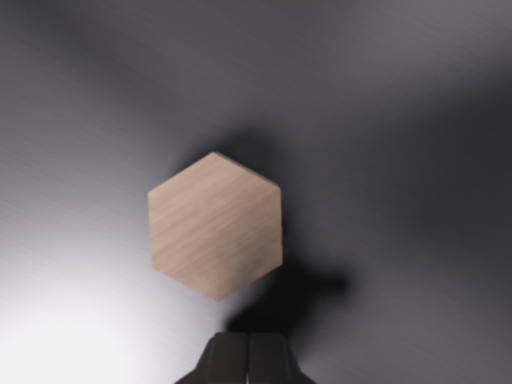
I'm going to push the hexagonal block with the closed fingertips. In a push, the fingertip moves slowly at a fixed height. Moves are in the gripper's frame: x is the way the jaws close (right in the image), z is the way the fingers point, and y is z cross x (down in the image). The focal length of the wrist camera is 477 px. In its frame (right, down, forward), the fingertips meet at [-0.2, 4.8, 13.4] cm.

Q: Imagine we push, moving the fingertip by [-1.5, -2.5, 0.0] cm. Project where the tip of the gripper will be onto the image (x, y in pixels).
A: [197, 274]

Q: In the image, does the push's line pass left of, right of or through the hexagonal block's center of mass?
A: Left of it

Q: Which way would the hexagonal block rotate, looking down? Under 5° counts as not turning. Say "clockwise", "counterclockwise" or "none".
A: clockwise

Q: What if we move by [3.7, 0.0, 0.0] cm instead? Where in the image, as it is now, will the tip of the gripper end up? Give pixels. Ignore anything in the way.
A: [379, 367]

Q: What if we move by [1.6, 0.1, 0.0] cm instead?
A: [305, 369]
